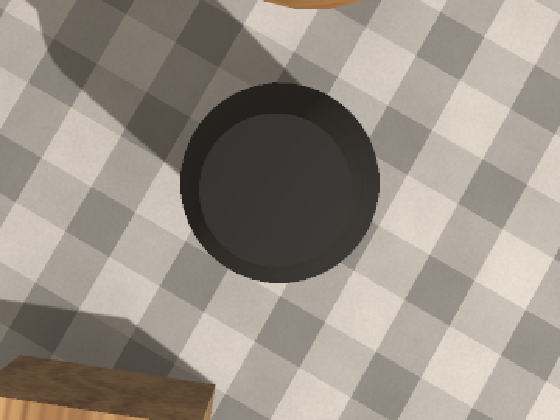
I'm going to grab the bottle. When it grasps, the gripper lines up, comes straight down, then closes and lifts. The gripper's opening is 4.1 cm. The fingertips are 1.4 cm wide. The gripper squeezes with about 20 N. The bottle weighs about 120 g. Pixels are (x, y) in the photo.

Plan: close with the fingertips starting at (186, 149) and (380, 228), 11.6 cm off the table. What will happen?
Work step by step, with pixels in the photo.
Way in: clear.
The fingers overlap it by 1.4 cm from their tips.
Width at the pads: 2.7 cm
Once gripped, the pads press on it head-on.
Weight: about 120 g
Center of mass: (282, 177), 0.0 cm horizontally from the middle of where it's gripped
The pads can hold that.
Answer: It's held firmly, and lifts cleanly.
